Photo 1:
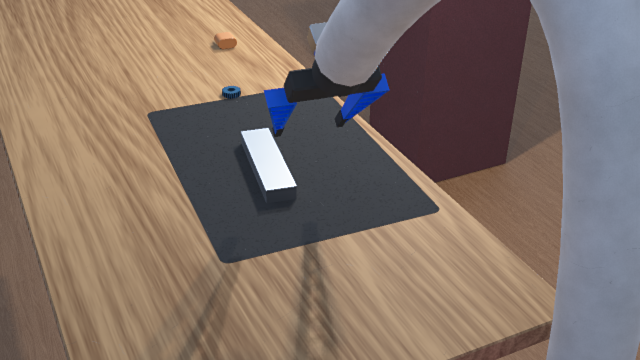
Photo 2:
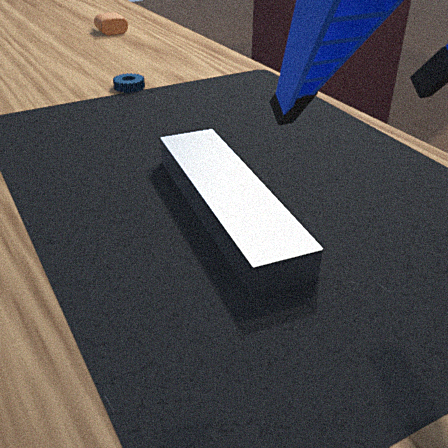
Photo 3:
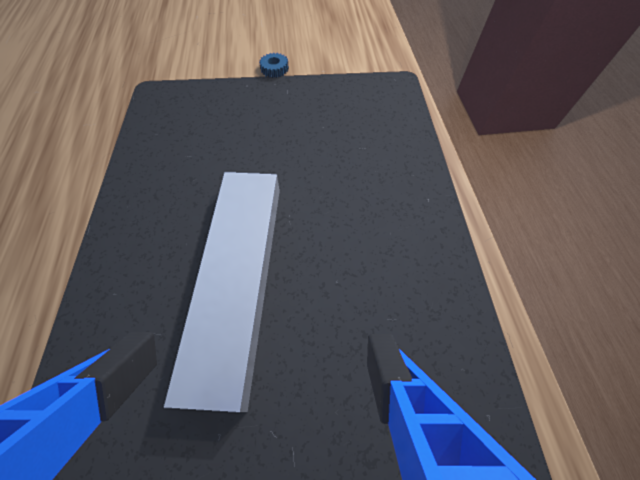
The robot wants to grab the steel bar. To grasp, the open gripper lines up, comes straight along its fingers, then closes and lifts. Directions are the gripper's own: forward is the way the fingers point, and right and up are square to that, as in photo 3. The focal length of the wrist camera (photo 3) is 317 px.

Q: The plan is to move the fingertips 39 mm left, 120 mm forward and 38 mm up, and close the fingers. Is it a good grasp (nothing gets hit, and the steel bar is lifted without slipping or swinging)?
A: No

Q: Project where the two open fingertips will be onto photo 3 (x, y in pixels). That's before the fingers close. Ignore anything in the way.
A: [181, 212] and [291, 213]

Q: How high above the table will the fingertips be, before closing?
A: 32 mm

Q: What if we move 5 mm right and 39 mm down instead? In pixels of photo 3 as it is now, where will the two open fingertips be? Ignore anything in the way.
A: [177, 439] and [375, 441]

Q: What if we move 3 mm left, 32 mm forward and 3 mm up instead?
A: [183, 307] and [351, 308]

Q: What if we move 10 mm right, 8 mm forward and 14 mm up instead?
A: [190, 305] and [392, 307]

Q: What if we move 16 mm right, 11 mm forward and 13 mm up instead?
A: [207, 306] and [404, 307]
